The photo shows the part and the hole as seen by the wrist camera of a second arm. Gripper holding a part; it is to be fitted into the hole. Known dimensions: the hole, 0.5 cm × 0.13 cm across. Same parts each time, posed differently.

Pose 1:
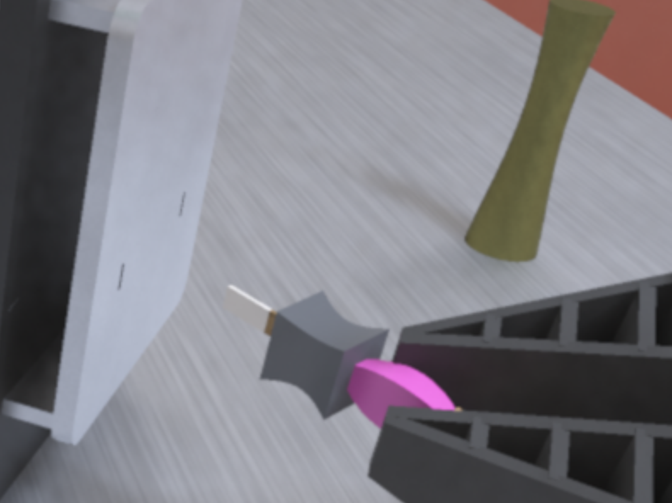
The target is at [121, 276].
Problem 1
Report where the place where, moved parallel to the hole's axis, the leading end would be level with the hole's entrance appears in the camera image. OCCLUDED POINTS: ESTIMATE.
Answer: [127, 269]

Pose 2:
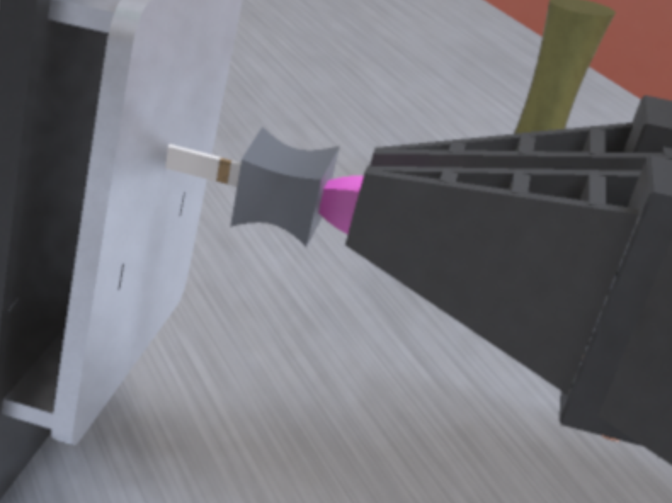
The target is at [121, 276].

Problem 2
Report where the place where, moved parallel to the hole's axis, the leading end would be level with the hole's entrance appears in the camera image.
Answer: [166, 156]

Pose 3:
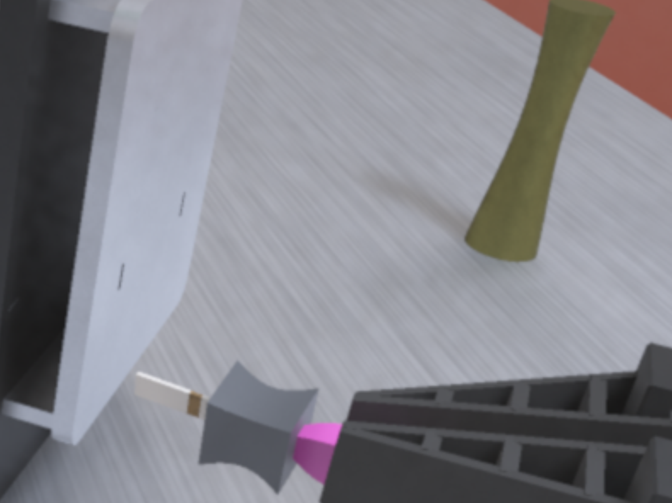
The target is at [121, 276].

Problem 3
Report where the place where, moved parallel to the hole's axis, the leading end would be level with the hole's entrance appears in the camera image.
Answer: [78, 366]

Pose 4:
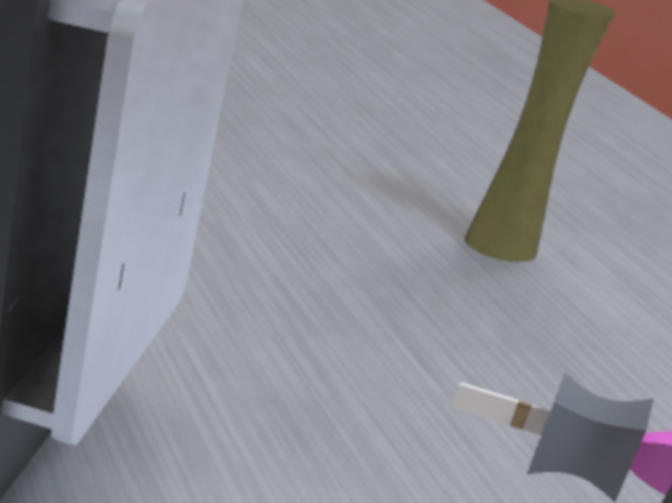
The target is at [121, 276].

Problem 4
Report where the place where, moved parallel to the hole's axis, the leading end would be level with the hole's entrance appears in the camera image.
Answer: [114, 300]

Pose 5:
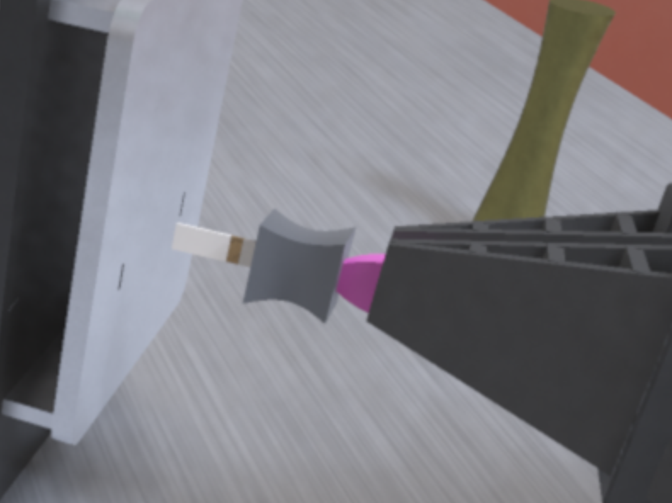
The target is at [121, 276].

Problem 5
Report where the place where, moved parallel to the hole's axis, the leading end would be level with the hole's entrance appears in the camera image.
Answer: [130, 224]

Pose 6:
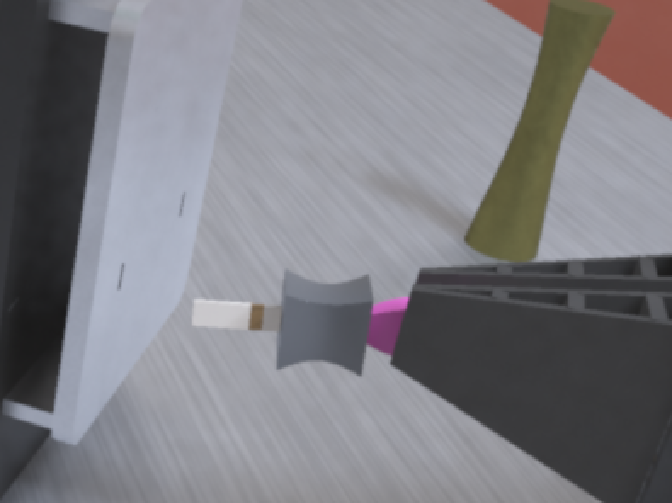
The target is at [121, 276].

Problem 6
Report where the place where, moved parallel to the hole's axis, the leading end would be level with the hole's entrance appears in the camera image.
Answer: [111, 290]
